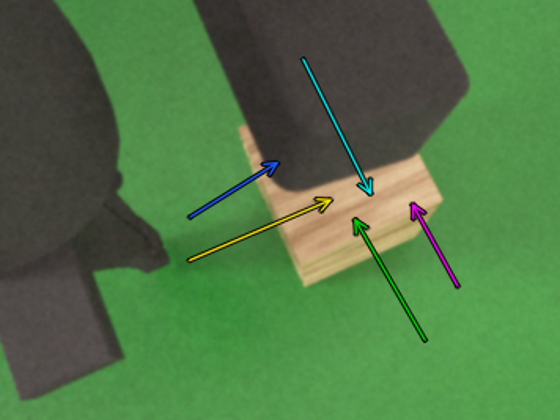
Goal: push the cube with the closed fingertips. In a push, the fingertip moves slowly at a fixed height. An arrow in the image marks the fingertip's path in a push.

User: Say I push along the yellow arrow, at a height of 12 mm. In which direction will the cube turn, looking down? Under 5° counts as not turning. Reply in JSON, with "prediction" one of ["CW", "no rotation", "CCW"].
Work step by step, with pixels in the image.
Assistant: The push goes from (189, 260) to (330, 200).
In the image, it goes mostly right.
The center of mass is at (336, 187). Projected to the push's height, it's at (335, 197).
The push's line passes through the center of mass.
Pushing right, through the center of mass, slides it with almost no turn.
Answer: {"prediction": "no rotation"}
